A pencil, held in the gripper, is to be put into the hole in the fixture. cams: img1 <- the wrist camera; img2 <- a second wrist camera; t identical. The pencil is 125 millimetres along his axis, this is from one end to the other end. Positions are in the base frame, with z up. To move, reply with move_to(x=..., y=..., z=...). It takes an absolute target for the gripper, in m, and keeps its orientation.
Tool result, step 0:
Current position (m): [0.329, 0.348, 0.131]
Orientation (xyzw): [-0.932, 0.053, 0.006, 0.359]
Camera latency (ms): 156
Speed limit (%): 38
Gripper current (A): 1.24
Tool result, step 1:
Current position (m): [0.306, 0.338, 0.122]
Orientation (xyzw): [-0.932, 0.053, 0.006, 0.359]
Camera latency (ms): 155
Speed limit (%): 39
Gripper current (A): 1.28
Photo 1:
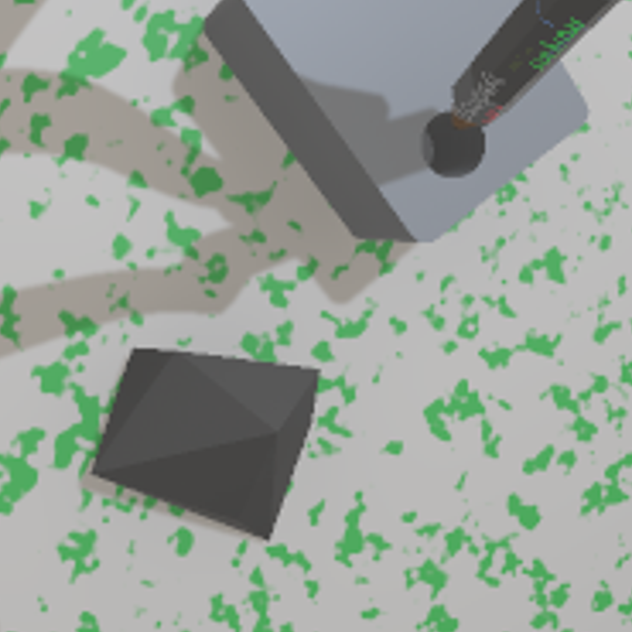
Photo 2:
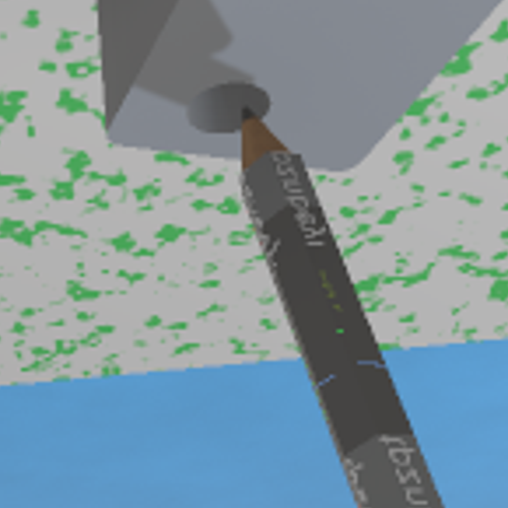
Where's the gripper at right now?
[0.306, 0.338, 0.122]
